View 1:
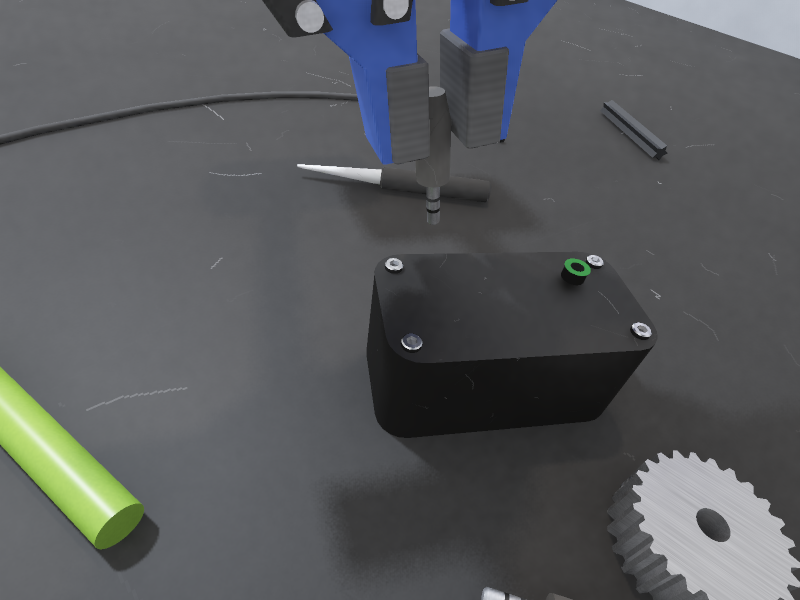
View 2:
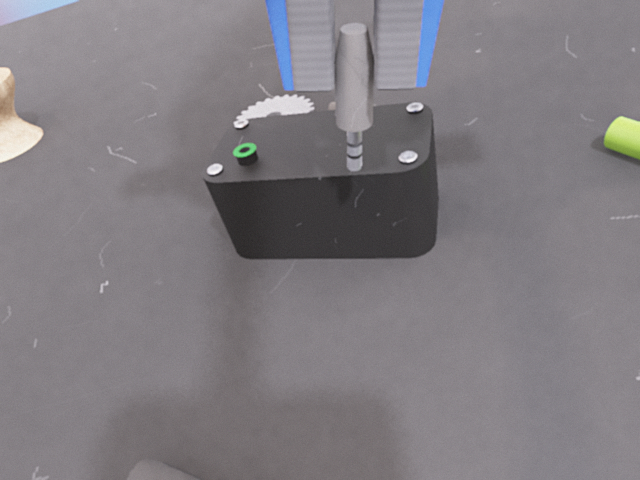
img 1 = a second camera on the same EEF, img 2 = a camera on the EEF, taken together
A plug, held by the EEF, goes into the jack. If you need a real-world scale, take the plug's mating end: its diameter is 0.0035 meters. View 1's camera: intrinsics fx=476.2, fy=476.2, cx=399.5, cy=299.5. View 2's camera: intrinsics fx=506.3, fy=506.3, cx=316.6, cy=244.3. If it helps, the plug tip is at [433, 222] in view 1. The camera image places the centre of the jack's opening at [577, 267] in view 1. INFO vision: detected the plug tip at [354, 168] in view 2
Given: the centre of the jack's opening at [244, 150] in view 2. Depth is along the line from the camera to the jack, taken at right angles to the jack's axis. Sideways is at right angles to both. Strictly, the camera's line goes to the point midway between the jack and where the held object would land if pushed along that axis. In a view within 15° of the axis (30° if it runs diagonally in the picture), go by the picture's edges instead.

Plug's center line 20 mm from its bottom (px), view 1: [432, 157]
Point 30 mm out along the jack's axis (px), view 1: [626, 169]
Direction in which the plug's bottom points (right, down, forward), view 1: [0.05, 0.70, 0.71]
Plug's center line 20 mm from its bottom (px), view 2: [354, 99]
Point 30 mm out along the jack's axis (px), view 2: [210, 56]
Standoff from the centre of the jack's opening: 2.7 mm
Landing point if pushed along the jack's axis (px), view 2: [356, 176]
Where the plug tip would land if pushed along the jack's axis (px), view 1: [431, 229]
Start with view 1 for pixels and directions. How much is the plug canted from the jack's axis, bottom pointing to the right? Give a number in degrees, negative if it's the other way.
+8.9
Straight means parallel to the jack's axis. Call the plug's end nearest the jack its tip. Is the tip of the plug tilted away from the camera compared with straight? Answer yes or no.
yes
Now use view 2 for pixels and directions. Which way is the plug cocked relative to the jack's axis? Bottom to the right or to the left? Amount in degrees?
8.6° left
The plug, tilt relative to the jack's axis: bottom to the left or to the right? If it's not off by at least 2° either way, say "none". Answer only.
Left
